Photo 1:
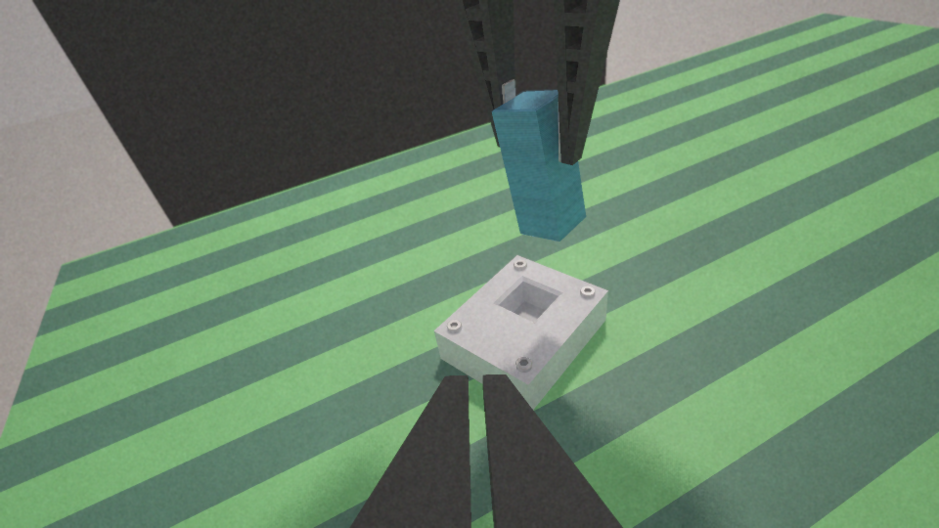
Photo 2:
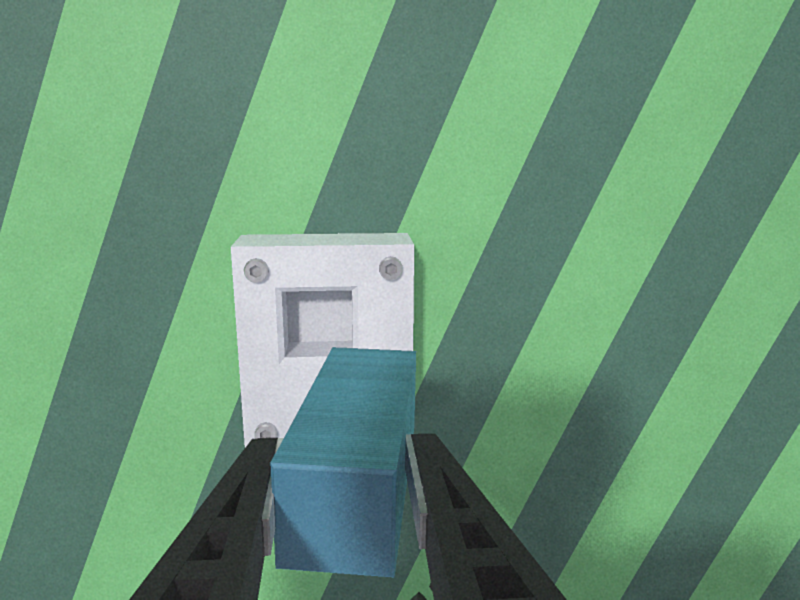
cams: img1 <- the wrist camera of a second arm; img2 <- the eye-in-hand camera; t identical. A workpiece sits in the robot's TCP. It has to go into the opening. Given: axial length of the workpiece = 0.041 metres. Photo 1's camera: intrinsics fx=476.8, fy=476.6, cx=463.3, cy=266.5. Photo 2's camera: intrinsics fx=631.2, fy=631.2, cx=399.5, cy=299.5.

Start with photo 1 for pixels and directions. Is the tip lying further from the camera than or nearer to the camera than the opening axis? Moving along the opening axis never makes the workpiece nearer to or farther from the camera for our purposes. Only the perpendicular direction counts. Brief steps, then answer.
Photo 1: tip at (553, 226), opening at (528, 298)
Photo 2: tip at (374, 386), opening at (317, 326)
Let g be the gap along the axis, d the offset away from photo 1's camera, and s the offset to the right in photo 1
s ≈ 9.7 mm
In photo 1 it looks 22.4 mm out along the axis: 0.73 g + 0.68 d - 0.02 s = 22.4
In photo 2 it looks 9.9 mm out along the axis: 0.31 g - 0.69 d - 0.65 s = 9.9
Solving: g = 37.2 mm, d = -6.8 mm
=> nearer
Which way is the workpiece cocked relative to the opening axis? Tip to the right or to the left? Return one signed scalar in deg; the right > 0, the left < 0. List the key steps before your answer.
Tip at (553, 226)
30 mm back along its center line: (536, 137)
If it were straight, that would be at (551, 138)
The difference has a component of 15.2 px to the left
At about 3.58 px/mm, that's 15.2 / 3.58 = 4.2 mm
Its tail end leans asin(4.2 / 30) = 8° that way, so its tip points to the right
=> 8
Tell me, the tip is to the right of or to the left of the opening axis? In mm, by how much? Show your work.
Tip at (553, 226), opening at (528, 298)
Gap along the axis ≈ 37.3 mm
Pushed straight in, it lands at (554, 309)
Its miss has a component of 26.0 px to the right
Scale that way ≈ 2.69 px/mm
Offset = 26.0 / 2.69 = 9.7 mm
=> right, 9.7 mm
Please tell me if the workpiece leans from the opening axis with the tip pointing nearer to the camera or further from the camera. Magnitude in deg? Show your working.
Tip at (553, 226)
30 mm back along its center line: (536, 137)
If it were straight, that would be at (551, 138)
The difference has a component of 4.3 px further from the camera
At about 1.52 px/mm, that's 4.3 / 1.52 = 2.8 mm
Its tail end leans asin(2.8 / 30) = 5° that way, so its tip points nearer to the camera
=> nearer, 5°
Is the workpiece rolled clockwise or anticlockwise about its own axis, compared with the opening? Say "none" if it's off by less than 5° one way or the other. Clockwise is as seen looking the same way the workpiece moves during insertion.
none
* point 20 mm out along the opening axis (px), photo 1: (525, 257)
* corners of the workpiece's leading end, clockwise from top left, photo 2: (335, 348), (413, 352), (411, 424), (336, 419)
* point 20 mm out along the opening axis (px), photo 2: (314, 356)
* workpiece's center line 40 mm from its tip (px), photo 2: (334, 519)
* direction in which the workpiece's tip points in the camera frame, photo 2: [0.08, -0.28, 0.96]
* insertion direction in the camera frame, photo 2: [-0.09, -0.27, 0.96]
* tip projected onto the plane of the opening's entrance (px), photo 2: (366, 324)
